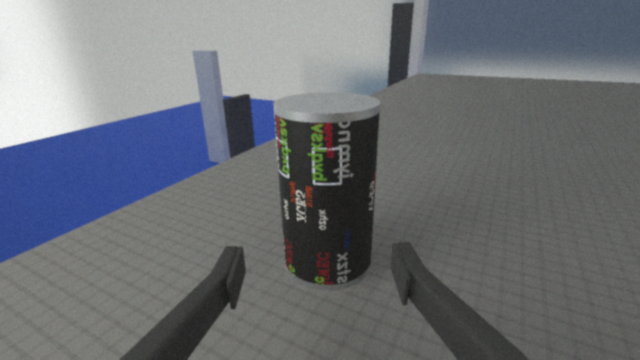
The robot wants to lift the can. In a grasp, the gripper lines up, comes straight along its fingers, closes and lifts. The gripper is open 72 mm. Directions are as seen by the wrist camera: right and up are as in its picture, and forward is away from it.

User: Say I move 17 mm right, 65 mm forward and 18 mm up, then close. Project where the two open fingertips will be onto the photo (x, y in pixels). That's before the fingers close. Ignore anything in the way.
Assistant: [290, 209] and [395, 207]

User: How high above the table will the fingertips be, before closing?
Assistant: 51 mm

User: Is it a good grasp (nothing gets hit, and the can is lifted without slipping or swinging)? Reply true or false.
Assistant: false
